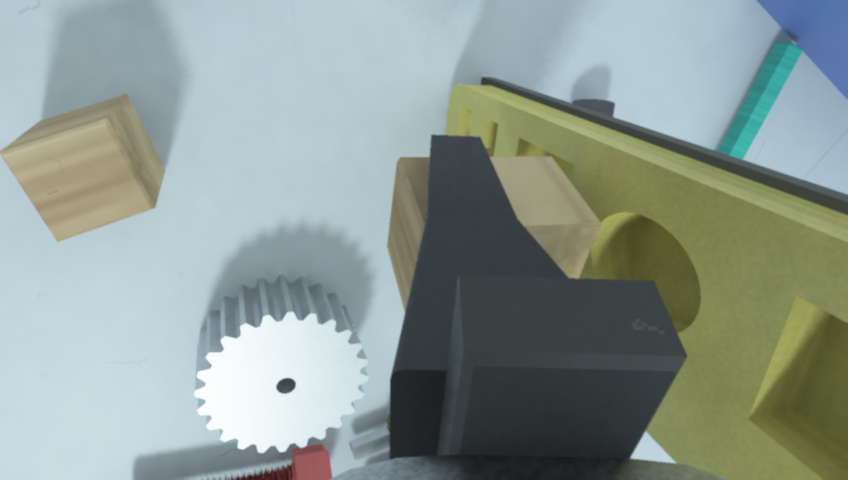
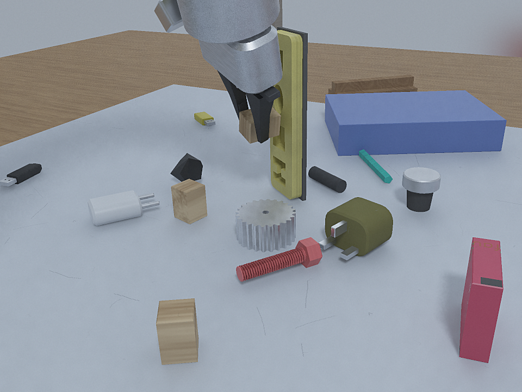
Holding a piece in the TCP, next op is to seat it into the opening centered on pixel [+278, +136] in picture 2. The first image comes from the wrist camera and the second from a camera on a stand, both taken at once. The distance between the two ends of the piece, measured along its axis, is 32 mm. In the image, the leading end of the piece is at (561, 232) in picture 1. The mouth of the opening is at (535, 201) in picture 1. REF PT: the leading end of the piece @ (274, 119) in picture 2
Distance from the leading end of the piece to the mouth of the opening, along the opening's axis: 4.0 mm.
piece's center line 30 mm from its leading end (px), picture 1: (411, 239)
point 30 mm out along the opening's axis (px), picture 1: (407, 204)
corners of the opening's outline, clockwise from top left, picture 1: (518, 137), (574, 164), (553, 271), (504, 229)
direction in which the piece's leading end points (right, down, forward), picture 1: [0.97, -0.04, 0.26]
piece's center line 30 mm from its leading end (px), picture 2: (246, 127)
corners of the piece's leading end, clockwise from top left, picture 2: (269, 104), (281, 115), (279, 134), (268, 123)
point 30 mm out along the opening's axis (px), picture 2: (250, 142)
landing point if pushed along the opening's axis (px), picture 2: (278, 118)
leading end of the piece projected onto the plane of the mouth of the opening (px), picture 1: (578, 232)
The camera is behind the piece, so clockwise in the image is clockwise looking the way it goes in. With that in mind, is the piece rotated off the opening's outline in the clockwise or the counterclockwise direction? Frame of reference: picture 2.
It's rotated off in the clockwise direction.
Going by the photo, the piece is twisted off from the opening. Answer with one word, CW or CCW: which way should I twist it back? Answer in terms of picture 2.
CCW
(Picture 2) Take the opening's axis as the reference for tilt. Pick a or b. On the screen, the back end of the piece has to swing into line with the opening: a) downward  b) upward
b
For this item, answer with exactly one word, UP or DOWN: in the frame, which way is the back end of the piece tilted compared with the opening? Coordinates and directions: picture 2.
DOWN
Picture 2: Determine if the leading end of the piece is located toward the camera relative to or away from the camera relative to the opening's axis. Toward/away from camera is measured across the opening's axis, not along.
toward
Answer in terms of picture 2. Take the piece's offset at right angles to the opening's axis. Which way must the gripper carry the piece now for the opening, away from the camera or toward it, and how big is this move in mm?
Away from the camera, 6.5 mm.
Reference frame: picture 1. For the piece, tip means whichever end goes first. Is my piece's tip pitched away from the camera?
No.
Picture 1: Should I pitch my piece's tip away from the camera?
Yes.
